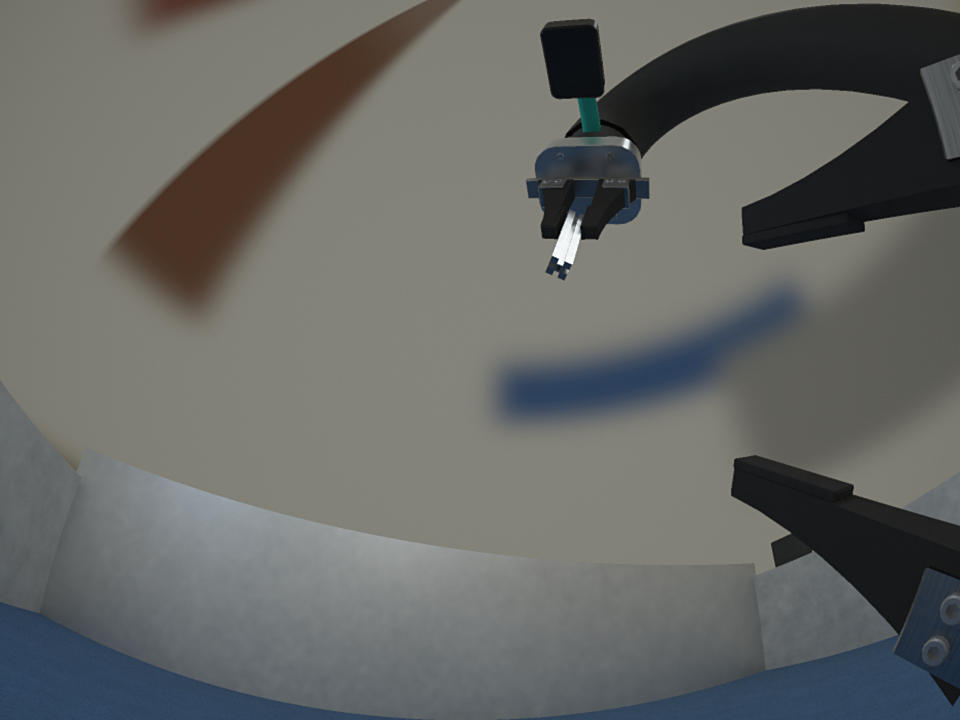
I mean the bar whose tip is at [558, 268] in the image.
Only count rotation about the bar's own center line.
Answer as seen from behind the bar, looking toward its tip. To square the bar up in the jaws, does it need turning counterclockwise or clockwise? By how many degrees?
26° clockwise
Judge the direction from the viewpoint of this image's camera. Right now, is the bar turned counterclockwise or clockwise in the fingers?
clockwise
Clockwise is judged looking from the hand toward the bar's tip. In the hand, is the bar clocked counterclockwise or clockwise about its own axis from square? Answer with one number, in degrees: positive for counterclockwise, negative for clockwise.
26
